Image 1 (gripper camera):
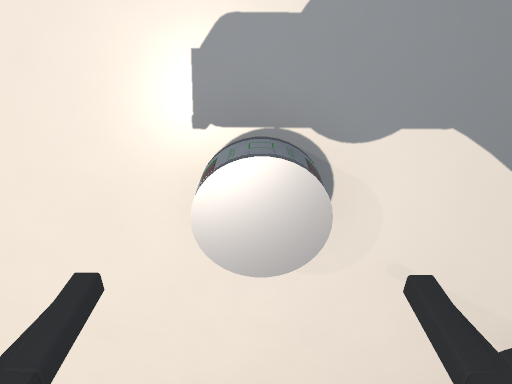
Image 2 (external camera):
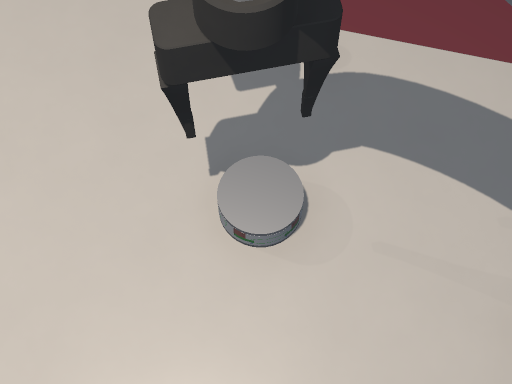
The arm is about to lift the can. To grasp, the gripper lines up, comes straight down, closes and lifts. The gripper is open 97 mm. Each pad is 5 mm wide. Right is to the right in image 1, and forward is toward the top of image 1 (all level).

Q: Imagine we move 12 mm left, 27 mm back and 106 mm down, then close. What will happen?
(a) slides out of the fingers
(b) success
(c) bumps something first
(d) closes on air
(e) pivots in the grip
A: c

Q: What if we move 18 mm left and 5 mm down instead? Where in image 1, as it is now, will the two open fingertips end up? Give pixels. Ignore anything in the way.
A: [55, 270] and [344, 272]

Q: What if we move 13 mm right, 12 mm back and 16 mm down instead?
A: [161, 276] and [414, 278]
